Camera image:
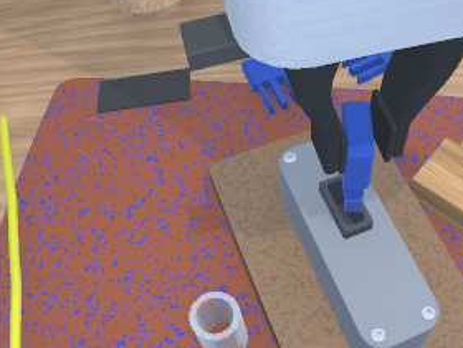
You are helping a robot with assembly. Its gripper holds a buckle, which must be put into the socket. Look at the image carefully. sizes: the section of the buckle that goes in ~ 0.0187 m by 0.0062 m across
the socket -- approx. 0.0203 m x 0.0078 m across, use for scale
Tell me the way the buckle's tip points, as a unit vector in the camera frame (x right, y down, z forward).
[0.01, 0.54, 0.84]
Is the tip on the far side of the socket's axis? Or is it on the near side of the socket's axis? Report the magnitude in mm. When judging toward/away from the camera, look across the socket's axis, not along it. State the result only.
2.3 mm to the near side
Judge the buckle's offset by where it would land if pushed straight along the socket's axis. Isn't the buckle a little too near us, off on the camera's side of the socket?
Yes
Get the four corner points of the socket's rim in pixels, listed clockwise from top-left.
(325, 184), (343, 178), (366, 219), (347, 226)
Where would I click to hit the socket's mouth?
(345, 201)
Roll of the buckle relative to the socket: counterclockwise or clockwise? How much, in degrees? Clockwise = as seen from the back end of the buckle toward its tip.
22° clockwise
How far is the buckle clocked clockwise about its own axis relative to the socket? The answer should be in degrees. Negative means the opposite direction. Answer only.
22
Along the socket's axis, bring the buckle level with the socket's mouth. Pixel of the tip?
(349, 207)
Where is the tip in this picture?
(351, 192)
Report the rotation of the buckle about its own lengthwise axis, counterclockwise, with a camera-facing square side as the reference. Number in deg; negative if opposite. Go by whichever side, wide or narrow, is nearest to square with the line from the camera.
8
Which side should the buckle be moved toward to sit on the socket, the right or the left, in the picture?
left
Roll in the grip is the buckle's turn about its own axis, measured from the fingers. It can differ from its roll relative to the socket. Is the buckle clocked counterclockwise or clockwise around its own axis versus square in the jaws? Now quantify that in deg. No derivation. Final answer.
17° clockwise
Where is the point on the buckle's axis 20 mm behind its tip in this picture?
(354, 160)
